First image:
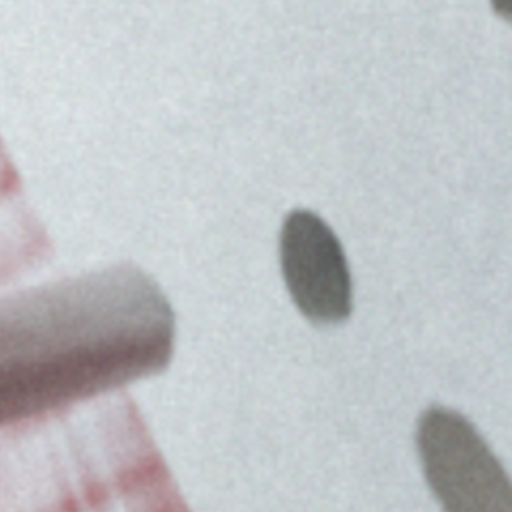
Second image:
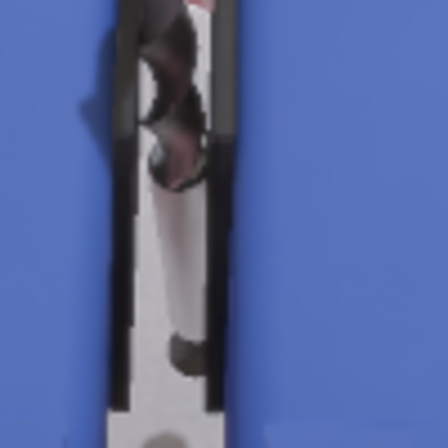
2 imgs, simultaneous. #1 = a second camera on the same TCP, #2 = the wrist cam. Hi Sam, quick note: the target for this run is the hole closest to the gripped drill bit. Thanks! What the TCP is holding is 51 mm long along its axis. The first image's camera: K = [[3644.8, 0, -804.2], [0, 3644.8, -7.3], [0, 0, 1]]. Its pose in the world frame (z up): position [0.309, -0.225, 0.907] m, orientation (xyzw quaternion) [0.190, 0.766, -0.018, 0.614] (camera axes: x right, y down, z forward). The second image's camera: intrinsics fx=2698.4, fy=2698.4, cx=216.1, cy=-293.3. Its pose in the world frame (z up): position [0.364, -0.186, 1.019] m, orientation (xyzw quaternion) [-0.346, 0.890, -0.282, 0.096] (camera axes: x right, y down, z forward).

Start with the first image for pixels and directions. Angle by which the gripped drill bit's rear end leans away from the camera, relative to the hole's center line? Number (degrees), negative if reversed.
2
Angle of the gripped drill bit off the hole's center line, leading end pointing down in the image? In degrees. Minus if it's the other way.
-3
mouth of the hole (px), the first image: [315, 270]
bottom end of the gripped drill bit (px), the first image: [150, 312]
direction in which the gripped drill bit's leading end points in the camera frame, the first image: [0.94, -0.26, 0.21]
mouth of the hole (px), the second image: [196, 349]
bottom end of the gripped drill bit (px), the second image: [197, 316]
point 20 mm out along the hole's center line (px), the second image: [202, 222]
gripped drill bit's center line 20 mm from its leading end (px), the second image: [181, 183]
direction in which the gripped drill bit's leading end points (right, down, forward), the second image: [0.04, 0.57, 0.82]
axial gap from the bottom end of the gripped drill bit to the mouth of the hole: 5.5 mm
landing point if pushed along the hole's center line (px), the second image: [196, 349]
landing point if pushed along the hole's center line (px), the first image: [314, 270]
